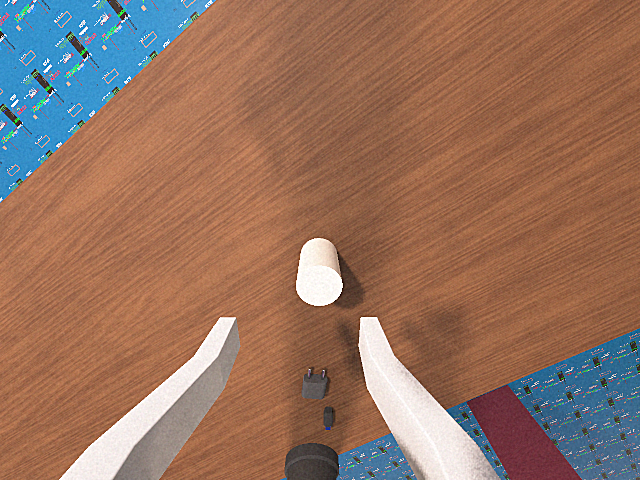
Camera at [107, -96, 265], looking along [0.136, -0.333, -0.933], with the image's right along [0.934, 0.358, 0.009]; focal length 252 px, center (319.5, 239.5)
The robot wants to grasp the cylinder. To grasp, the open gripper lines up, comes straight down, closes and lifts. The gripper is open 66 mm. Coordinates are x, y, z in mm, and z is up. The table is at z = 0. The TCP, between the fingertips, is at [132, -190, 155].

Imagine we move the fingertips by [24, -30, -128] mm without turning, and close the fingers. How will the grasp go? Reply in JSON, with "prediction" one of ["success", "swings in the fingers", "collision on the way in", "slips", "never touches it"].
{"prediction": "success"}

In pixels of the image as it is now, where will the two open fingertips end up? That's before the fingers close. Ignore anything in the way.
[288, 275] and [349, 275]
